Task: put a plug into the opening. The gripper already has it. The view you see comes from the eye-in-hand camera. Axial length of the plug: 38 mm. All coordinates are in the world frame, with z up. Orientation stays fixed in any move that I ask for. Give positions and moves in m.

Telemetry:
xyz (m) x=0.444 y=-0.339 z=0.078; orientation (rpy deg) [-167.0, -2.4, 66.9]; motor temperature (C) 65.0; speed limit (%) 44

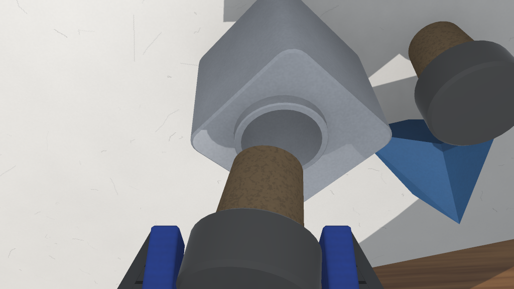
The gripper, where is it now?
x=0.444 y=-0.339 z=0.078
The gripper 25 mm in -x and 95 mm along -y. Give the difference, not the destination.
x=-0.025 y=-0.095 z=0.000
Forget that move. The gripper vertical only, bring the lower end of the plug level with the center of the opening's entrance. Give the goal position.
x=0.444 y=-0.339 z=0.070
